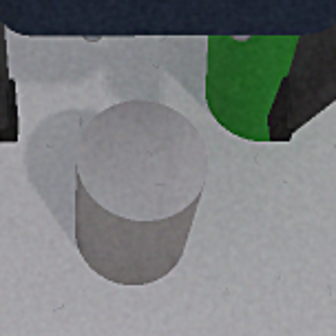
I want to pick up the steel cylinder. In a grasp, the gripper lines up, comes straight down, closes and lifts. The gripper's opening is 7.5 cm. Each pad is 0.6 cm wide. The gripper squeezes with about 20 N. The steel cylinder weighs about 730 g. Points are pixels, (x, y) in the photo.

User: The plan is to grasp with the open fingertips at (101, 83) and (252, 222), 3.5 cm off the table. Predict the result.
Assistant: It slips out as the fingers close.
